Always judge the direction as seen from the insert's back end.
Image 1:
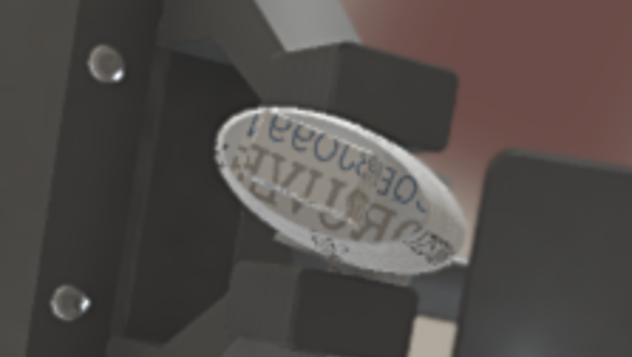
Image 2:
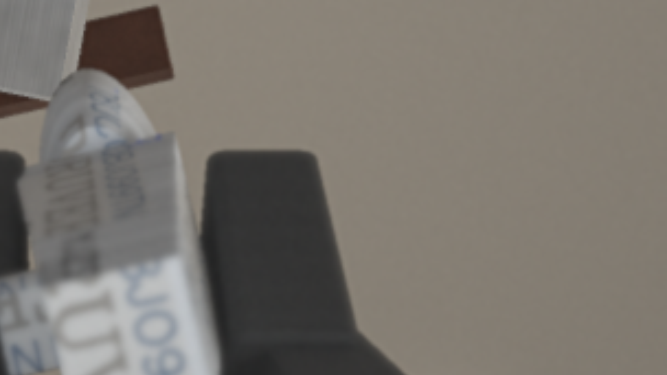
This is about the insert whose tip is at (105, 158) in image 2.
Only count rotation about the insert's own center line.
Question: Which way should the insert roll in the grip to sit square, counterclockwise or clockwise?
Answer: Clockwise

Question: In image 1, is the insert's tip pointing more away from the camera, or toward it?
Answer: Toward
